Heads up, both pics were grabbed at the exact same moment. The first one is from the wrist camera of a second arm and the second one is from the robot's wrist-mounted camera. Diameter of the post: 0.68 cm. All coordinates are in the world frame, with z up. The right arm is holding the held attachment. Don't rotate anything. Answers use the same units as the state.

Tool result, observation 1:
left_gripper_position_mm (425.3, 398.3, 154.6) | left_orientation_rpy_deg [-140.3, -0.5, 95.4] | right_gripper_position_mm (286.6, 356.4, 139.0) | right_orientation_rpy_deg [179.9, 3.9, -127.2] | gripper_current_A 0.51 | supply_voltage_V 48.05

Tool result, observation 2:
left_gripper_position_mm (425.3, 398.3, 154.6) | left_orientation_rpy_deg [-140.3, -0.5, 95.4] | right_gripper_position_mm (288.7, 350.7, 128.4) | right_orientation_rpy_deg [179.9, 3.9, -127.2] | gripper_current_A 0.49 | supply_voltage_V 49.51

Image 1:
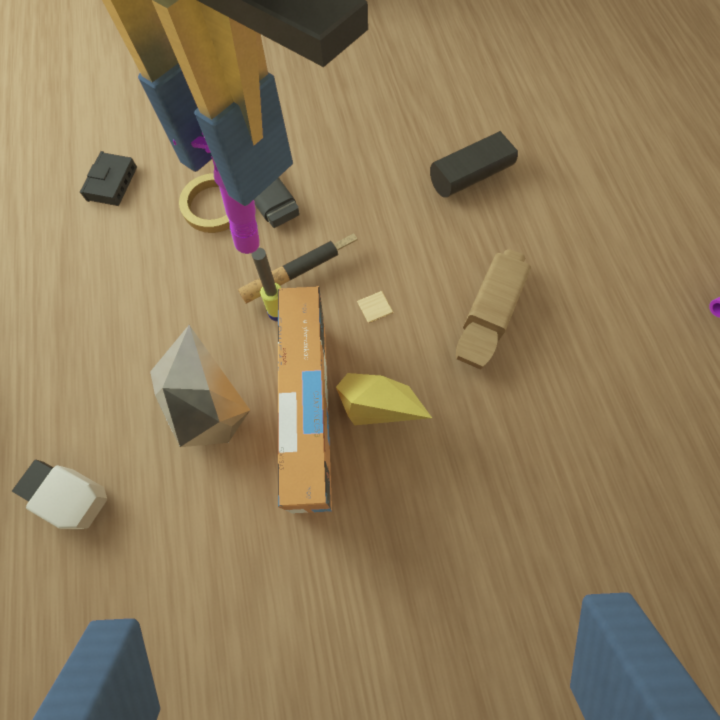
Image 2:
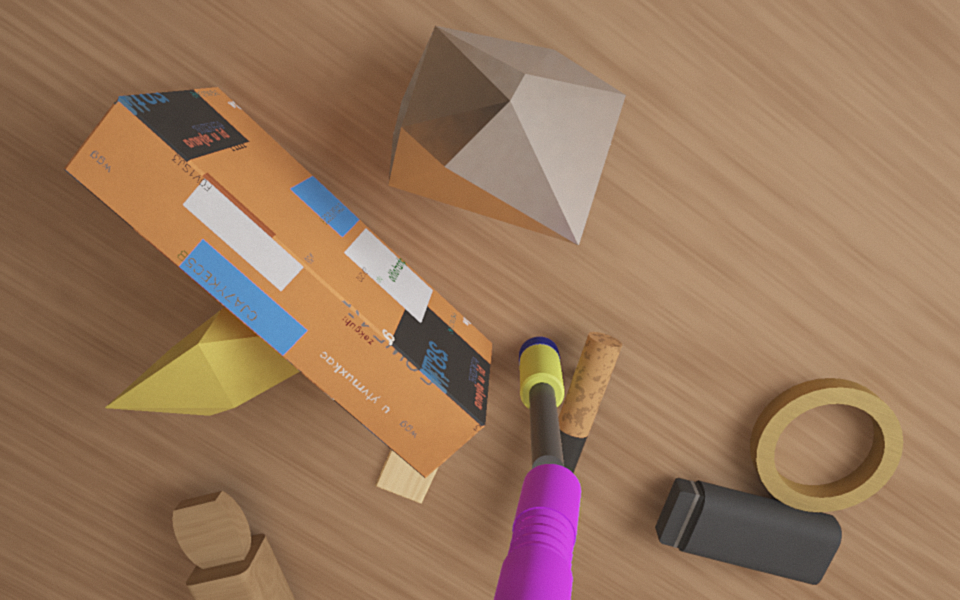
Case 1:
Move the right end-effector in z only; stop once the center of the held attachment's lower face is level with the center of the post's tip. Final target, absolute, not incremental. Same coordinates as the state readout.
(288.7, 350.7, 115.7)
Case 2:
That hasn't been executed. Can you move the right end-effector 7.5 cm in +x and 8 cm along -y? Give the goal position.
(363.7, 270.7, 128.4)
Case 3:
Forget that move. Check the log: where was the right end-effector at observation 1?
(286.6, 356.4, 139.0)
